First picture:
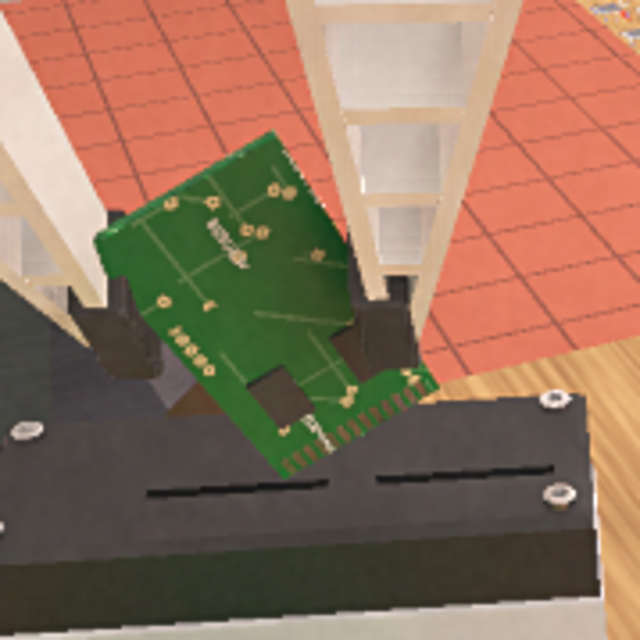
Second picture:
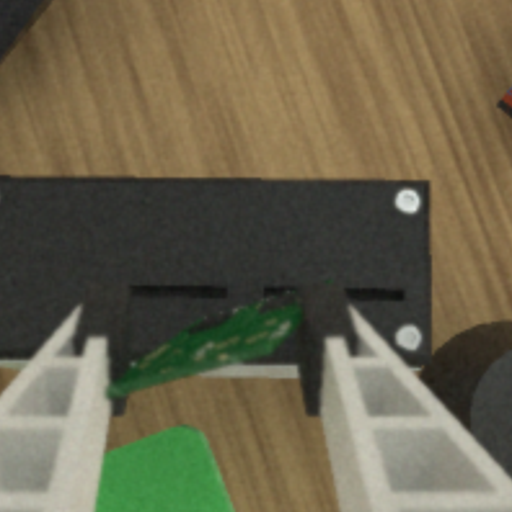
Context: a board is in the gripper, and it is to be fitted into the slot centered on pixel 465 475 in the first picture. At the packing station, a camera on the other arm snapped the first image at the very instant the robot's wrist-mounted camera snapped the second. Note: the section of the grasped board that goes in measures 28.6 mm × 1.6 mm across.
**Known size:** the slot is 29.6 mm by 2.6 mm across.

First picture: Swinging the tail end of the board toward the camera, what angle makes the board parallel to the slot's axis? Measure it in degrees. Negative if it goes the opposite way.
-17

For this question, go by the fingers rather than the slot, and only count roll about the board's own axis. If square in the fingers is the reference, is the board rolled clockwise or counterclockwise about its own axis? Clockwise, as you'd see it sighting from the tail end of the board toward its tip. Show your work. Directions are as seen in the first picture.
Across its tip, its midline runs from x=283, y=477 to x=439, y=386
Square in the fingers, that would run from x=279, y=453 to x=445, y=409
So it's rolled about 20° counterclockwise
Answer: Counterclockwise

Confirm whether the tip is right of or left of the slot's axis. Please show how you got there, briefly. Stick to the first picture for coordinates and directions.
Tip at x=361, y=431, slot at x=465, y=475
Gap along the axis ≈ 11.5 mm
Pushed straight in, it lands at x=373, y=493
Its miss has a component of 93.4 px left
Scale that way ≈ 6.14 px/mm
Offset = 93.4 / 6.14 = 15.2 mm
Answer: Left

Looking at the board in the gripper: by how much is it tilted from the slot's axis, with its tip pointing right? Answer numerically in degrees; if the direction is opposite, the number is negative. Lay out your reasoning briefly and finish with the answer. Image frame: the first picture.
Tip at x=361, y=431
50 mm back along its center line: x=183, y=195
If it were straight, that would be at x=296, y=105
The difference has a component of 123.0 px left
At about 7.85 px/mm, that's 123.0 / 7.85 = 15.7 mm
Its tail end leans asin(15.7 / 50) = 18° that way, so its tip points right
Answer: 18

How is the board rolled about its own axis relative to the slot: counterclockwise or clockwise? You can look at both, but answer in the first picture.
Counterclockwise

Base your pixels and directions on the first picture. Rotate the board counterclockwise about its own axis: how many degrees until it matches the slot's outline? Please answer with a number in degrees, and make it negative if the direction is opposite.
-18
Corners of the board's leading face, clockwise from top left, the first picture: x=281, y=473, x=437, y=382, x=441, y=389, x=284, y=480
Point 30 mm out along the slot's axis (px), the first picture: x=440, y=306
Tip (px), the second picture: x=265, y=303
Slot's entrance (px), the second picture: x=333, y=294
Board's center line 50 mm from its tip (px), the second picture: x=180, y=372
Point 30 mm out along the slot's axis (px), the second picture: x=352, y=272
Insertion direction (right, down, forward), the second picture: [0.04, 0.12, 0.99]
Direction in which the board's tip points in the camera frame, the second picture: [0.31, -0.20, 0.93]
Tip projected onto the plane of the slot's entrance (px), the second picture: x=263, y=309
